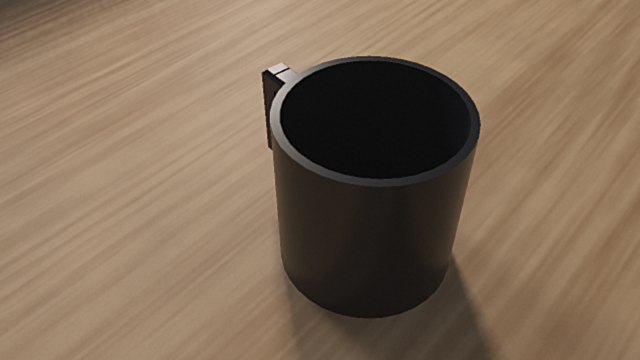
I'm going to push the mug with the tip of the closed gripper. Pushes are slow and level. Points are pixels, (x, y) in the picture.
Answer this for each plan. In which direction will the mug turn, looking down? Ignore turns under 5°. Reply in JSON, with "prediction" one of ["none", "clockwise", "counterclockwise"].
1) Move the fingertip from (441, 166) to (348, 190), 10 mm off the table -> {"prediction": "counterclockwise"}
